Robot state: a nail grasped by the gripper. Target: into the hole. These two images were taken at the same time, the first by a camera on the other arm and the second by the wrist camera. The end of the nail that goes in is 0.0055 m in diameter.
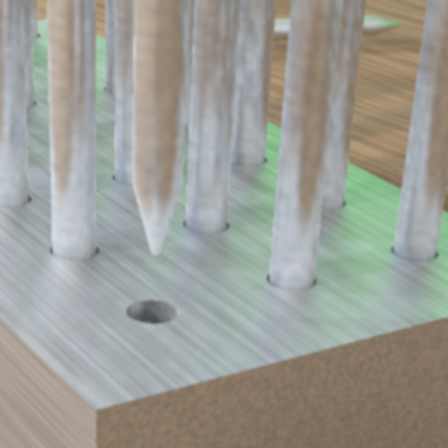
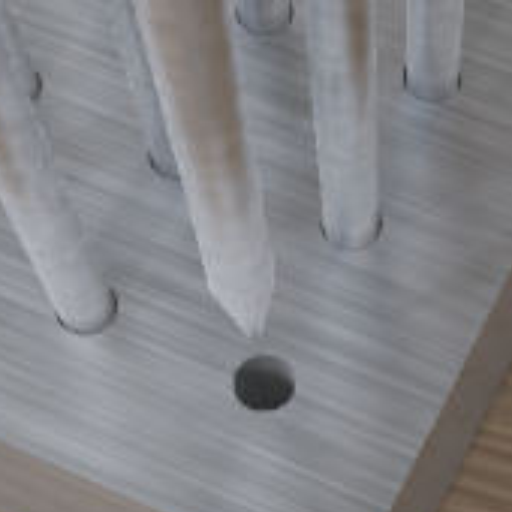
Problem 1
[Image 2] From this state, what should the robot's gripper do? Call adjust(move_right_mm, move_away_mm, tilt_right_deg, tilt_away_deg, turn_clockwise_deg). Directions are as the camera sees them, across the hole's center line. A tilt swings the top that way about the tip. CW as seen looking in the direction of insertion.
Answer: adjust(-0.1, -0.2, 0, 0, 0)
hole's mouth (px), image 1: (152, 311)
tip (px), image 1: (155, 253)
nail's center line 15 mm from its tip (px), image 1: (158, 119)
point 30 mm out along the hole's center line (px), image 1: (159, 41)
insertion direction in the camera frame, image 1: [-0.05, 0.84, 0.54]
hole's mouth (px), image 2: (264, 383)
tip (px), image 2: (255, 337)
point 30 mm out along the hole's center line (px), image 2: (211, 142)
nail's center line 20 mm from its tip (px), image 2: (218, 171)
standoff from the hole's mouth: 0.0070 m
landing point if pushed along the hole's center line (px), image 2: (264, 380)
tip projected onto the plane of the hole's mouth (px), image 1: (153, 311)
